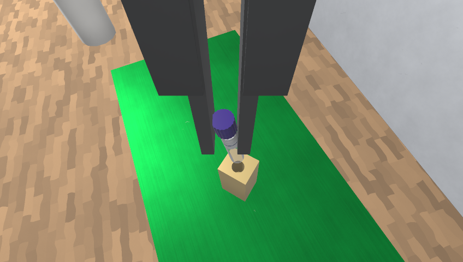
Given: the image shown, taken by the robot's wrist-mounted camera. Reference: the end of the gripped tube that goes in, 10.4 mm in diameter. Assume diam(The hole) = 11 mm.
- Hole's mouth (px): (238, 166)
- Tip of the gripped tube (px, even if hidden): (237, 157)
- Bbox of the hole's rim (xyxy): [231, 160, 244, 172]
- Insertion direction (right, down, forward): [0.04, 0.51, 0.86]
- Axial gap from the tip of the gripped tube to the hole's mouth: 24.9 mm
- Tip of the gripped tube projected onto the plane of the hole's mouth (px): (238, 169)

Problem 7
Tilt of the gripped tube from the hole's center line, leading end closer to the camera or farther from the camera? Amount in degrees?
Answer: 4° farther

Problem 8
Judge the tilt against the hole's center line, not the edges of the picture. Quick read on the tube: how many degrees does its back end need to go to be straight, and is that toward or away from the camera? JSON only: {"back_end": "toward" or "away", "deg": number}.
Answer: {"back_end": "away", "deg": 4}

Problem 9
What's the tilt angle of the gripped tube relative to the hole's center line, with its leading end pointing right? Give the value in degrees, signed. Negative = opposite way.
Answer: +7

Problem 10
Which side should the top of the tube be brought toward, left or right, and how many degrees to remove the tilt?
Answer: Right, 7°

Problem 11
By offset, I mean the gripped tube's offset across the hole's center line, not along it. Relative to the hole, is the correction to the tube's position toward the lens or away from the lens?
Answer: Away from the lens

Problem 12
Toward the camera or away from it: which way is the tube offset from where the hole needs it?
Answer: Toward
